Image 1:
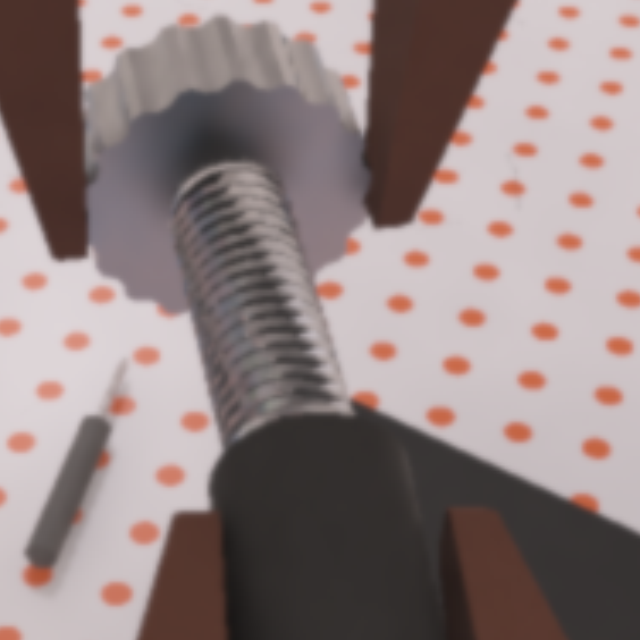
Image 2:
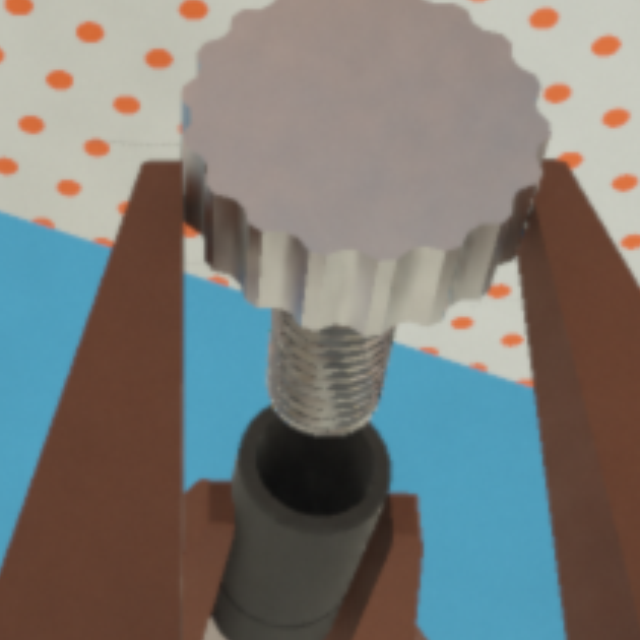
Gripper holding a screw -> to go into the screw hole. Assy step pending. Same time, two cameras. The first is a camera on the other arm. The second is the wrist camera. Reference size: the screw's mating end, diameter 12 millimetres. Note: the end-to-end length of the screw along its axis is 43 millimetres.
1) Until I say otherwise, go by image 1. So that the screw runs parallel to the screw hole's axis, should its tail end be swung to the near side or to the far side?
far side
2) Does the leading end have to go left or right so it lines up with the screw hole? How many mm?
0.8 mm right
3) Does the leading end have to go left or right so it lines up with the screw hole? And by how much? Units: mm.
0.8 mm right
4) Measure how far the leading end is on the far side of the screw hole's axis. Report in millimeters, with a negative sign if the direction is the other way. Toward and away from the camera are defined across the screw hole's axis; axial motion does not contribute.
4.6
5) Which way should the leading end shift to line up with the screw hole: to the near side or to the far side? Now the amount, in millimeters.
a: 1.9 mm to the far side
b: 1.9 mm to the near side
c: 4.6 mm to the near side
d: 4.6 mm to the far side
c
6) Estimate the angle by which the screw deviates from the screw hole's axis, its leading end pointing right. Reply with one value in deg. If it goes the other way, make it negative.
5
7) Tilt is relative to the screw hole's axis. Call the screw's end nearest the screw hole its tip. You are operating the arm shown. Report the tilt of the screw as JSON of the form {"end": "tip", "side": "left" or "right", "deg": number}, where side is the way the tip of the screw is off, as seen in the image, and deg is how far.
{"end": "tip", "side": "right", "deg": 5}
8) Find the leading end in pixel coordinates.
(294, 456)
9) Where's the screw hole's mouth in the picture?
(307, 478)
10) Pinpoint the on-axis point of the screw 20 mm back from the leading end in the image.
(251, 295)
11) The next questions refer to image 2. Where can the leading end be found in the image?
(323, 387)
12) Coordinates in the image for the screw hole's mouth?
(315, 460)
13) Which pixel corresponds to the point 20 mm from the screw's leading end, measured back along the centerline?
(340, 275)
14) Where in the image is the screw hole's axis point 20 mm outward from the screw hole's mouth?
(348, 357)
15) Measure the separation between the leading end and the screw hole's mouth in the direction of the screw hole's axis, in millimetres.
6.8
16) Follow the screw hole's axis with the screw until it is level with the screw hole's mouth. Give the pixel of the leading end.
(313, 421)
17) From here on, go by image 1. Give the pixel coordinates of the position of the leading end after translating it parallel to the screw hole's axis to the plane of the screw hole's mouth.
(304, 517)
